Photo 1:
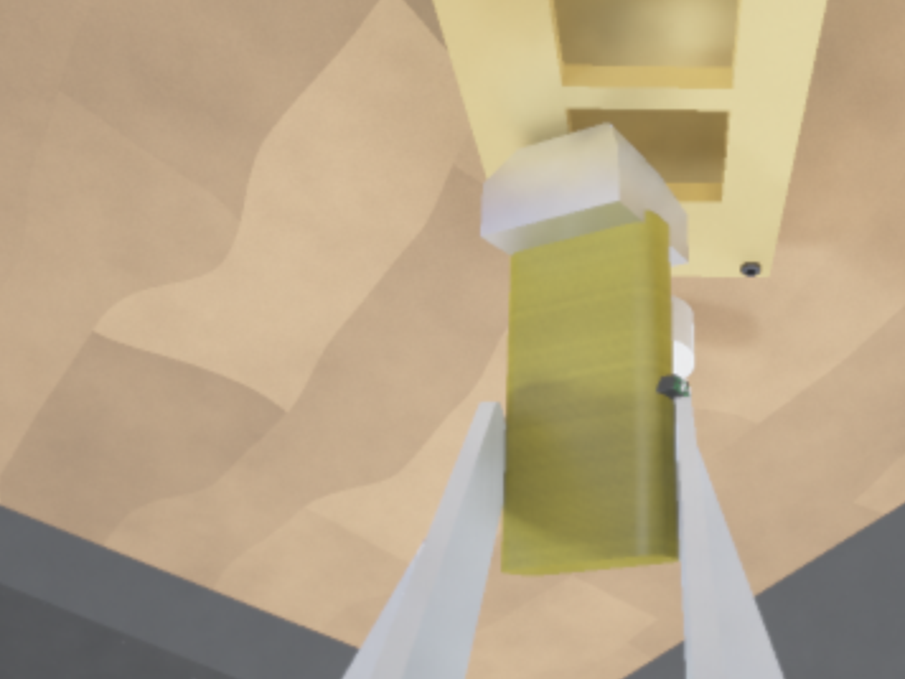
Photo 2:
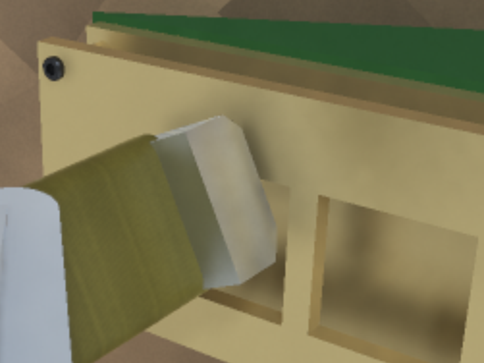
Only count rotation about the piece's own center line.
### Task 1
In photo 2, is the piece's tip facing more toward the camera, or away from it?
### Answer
away
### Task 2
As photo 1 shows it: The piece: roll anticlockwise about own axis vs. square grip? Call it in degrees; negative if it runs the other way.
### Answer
26
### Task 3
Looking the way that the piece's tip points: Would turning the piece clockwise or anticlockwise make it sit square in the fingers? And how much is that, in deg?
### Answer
clockwise, 26°
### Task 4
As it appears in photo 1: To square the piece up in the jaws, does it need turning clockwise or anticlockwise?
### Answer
clockwise
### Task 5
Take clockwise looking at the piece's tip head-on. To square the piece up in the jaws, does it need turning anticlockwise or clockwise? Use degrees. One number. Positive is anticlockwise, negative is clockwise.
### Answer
26
